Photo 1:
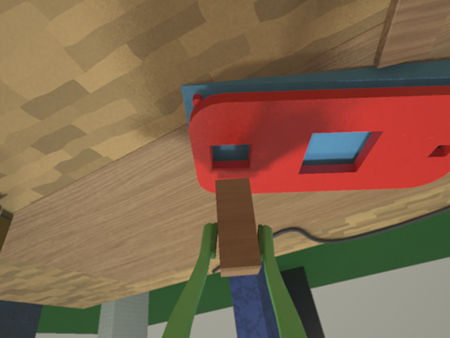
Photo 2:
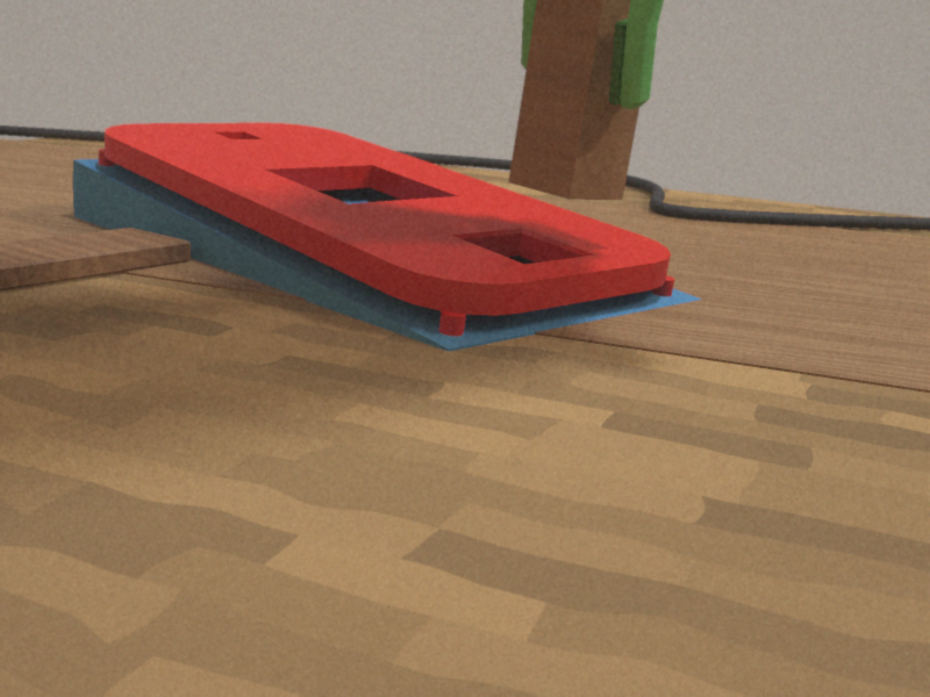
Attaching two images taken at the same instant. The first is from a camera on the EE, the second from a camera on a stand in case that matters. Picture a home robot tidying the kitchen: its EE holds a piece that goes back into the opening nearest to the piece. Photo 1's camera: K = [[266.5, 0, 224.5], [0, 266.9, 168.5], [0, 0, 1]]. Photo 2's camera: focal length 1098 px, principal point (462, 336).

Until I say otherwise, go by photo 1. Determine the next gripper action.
Tilt the piece's tail end 2° left and 3° closer to the camera, pivoting on its tip. Shift the piece 11.6 mm closer to the camera. Then push it straight in.

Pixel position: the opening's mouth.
(231, 158)

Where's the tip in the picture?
(231, 187)

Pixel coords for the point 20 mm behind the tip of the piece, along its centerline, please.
(235, 219)

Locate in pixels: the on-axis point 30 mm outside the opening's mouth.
(233, 205)

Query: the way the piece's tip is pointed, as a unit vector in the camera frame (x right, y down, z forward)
[-0.07, -0.84, 0.54]

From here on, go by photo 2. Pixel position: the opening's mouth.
(523, 245)

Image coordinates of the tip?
(565, 191)

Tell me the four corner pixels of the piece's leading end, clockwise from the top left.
(508, 182), (561, 183), (622, 199), (569, 199)

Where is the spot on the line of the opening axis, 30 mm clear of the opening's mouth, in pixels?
(543, 114)

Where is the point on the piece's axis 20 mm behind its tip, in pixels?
(580, 104)

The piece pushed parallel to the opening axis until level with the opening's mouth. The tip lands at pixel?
(557, 241)

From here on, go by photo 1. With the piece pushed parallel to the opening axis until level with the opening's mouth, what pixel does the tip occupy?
(231, 170)
